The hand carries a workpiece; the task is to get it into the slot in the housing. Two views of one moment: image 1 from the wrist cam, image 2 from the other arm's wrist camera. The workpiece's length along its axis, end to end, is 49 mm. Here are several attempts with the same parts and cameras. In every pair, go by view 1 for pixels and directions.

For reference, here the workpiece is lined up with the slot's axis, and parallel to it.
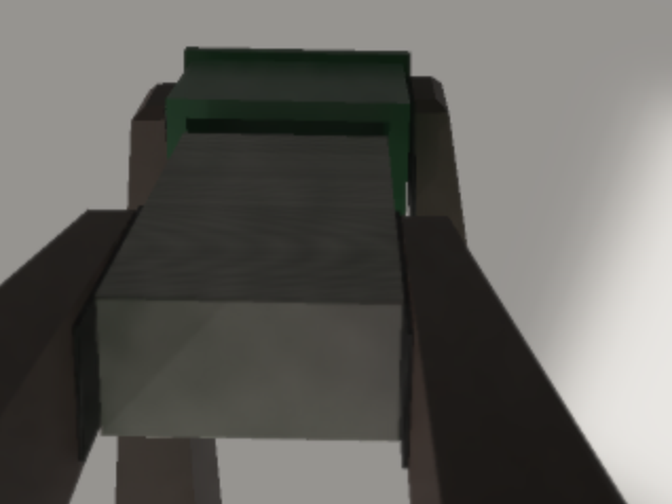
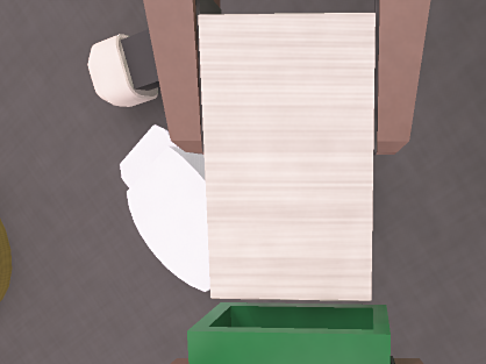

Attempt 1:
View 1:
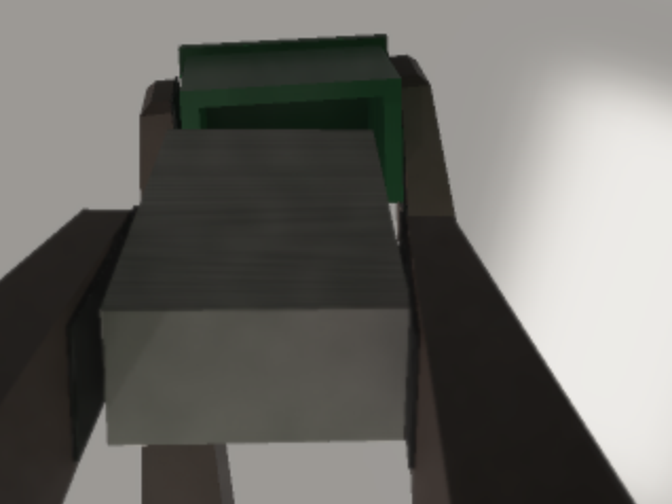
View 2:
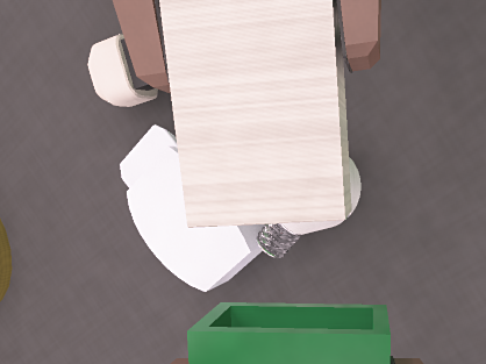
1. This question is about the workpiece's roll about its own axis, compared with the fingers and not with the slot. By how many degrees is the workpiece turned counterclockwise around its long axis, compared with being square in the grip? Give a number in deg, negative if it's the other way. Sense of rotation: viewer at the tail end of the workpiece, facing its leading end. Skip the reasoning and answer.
-0.2
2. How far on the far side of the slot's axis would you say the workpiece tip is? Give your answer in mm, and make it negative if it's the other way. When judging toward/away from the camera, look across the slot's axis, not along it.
-2.8
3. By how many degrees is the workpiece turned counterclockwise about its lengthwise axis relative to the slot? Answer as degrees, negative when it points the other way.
-2.8
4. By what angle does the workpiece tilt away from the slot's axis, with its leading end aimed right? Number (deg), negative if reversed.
3.7
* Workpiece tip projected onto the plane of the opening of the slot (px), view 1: [266, 135]
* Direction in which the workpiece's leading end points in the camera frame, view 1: [-0.06, -0.26, 0.96]
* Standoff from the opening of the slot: 19.1 mm

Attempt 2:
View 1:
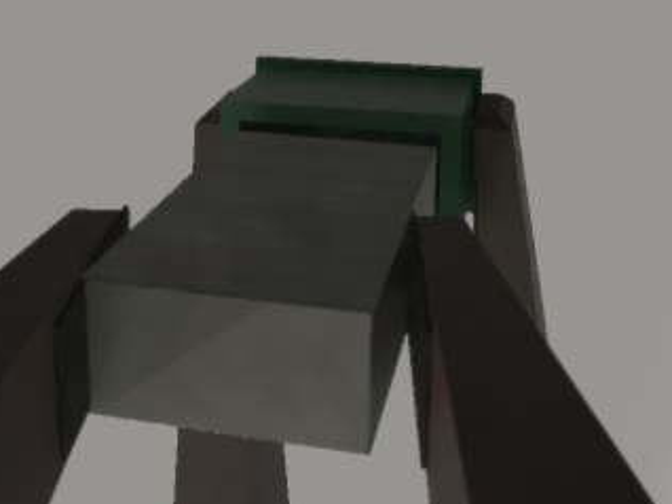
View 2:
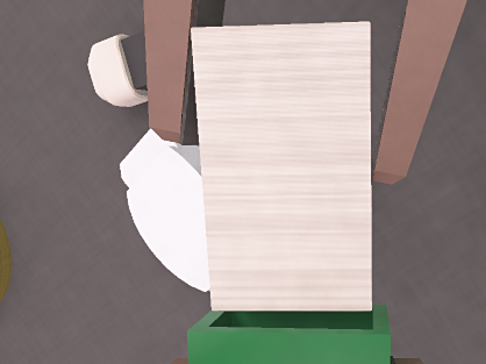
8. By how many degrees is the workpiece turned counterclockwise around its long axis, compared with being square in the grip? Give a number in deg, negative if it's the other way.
0.1
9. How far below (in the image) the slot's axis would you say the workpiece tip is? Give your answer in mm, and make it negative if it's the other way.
0.2
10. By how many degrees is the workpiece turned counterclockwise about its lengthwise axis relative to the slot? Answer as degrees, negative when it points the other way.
-0.4
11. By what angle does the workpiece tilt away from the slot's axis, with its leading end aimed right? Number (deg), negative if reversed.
1.2
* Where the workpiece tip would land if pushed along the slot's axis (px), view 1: [338, 180]
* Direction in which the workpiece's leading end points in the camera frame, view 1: [0.21, -0.21, 0.96]
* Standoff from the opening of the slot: 3.3 mm

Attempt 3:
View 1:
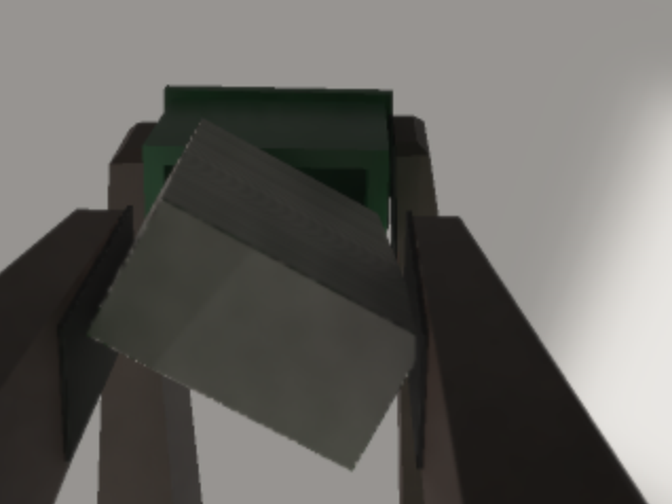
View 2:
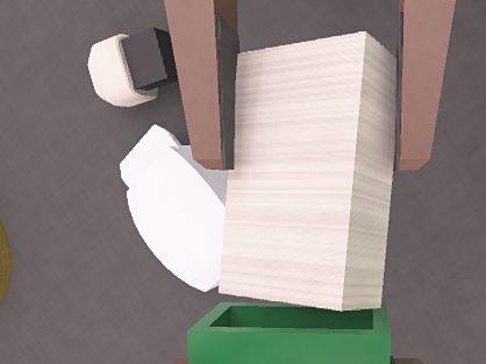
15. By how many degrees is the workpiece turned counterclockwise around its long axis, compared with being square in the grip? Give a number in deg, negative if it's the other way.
-28.6
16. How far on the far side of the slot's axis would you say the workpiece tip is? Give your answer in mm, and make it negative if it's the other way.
-2.3
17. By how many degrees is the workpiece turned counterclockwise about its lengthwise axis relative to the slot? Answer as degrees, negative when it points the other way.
-28.9
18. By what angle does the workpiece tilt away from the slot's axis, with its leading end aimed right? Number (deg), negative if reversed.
-2.4
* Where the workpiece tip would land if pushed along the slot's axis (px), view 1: [267, 203]
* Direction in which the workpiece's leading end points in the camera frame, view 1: [-0.08, -0.07, 0.99]
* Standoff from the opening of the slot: 2.7 mm

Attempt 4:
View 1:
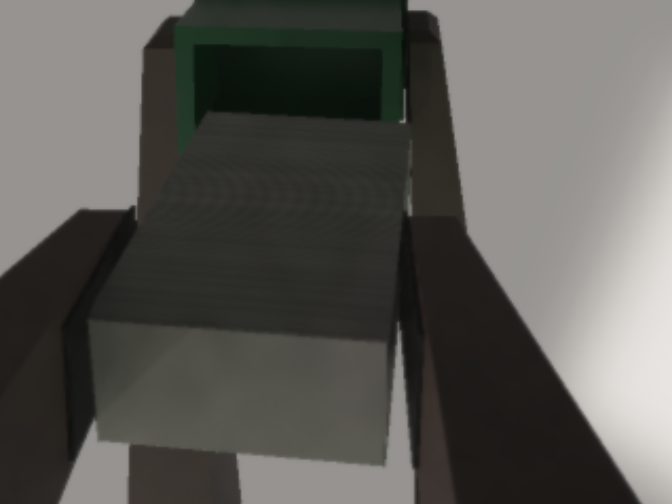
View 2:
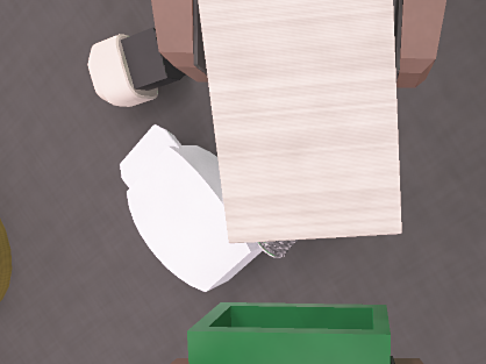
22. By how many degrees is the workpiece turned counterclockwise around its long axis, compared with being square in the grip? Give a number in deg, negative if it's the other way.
0.3
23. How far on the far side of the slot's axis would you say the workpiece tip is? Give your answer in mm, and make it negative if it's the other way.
3.3
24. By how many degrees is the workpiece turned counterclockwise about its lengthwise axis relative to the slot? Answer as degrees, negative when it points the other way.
0.0
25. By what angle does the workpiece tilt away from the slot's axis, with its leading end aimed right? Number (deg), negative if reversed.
2.6
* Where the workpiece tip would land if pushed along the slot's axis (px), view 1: [317, 122]
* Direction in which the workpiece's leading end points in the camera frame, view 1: [0.10, -0.34, 0.94]
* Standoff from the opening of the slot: 17.6 mm
